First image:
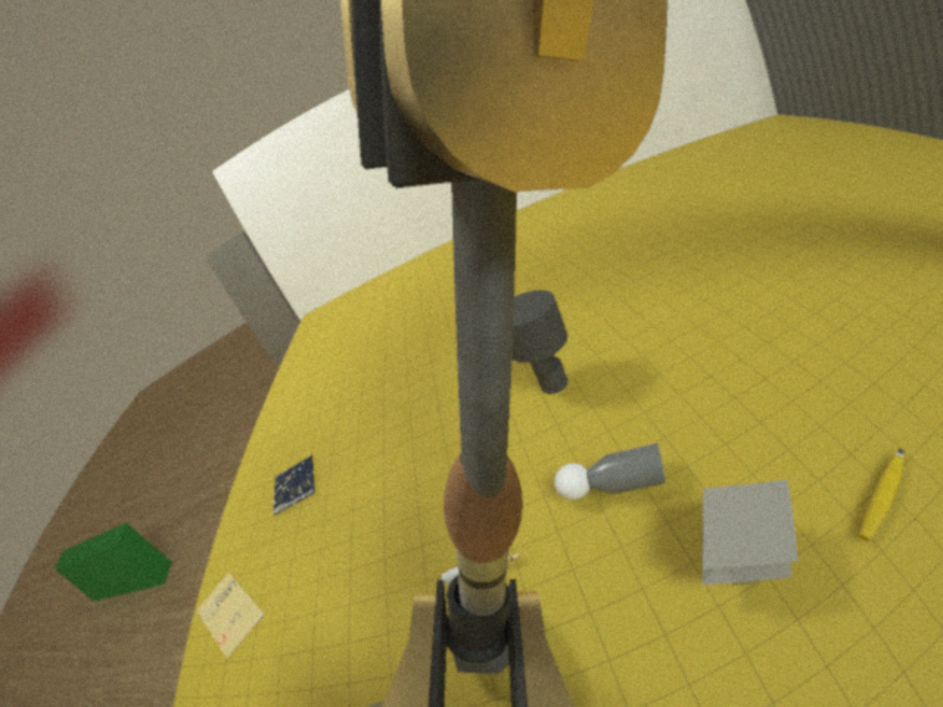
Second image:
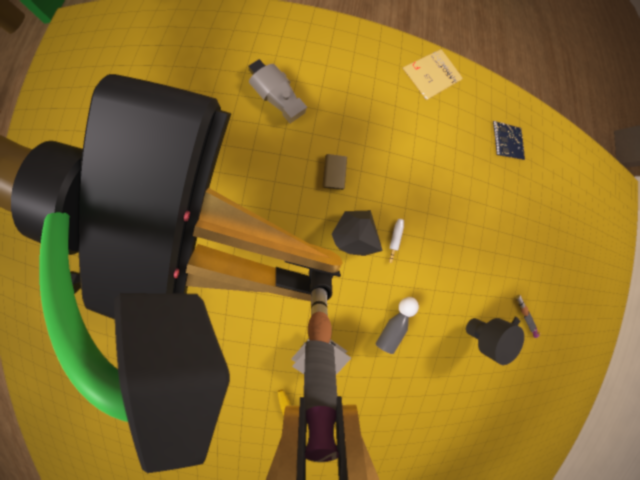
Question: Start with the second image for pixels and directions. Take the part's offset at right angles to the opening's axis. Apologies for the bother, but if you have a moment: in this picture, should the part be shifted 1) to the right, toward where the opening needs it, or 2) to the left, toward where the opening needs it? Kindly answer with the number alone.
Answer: 1
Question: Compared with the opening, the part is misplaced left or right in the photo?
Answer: Left
